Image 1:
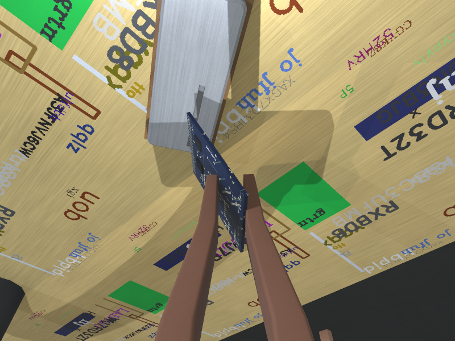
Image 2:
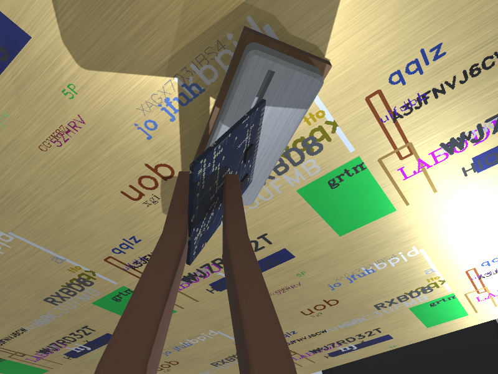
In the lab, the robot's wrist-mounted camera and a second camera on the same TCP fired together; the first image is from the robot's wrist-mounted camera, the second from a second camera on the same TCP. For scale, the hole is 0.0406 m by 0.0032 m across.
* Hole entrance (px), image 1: (195, 118)
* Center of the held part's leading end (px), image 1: (191, 144)
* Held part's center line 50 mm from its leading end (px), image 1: (238, 218)
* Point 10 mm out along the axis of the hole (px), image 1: (193, 127)
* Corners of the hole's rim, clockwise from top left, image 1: (199, 84), (205, 86), (191, 147), (186, 146)
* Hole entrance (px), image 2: (253, 109)
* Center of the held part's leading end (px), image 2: (256, 143)
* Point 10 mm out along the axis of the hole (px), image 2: (255, 120)
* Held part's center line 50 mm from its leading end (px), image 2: (197, 212)
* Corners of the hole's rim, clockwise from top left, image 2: (268, 69), (275, 71), (241, 143), (235, 141)
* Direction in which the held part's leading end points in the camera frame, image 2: [0.38, -0.52, 0.77]
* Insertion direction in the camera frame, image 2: [-0.05, -0.68, 0.73]
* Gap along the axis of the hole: 26.3 mm
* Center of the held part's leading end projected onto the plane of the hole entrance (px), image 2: (253, 110)
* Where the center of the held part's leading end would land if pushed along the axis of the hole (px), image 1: (195, 117)
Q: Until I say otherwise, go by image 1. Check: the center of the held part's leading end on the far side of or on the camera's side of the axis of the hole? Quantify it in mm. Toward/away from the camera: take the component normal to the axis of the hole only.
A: Camera's side, 0.7 mm
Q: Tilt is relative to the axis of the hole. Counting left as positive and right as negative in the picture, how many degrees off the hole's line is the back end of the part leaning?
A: -27°
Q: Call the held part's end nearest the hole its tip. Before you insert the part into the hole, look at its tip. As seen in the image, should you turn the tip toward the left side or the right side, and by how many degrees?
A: The right side, 27 degrees
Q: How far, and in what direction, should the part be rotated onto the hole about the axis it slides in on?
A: 16 degrees clockwise
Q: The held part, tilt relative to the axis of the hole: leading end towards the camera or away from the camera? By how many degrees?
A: 0°
